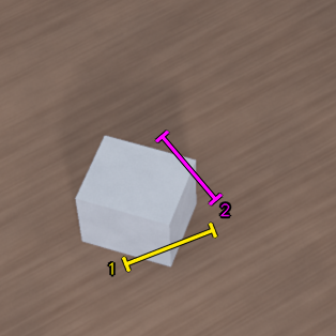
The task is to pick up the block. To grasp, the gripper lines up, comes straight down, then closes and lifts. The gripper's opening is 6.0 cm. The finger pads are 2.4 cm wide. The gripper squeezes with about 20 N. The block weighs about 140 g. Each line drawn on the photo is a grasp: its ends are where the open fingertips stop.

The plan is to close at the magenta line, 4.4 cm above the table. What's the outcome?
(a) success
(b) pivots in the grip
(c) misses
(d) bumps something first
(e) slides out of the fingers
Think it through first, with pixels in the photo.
Open fingertips: (162, 136) and (215, 199)
Way in: clear.
The fingers overlap it by 0.7 cm from their tips.
They meet a corner or a slope.
That's too steep for friction to hold.
Answer: e
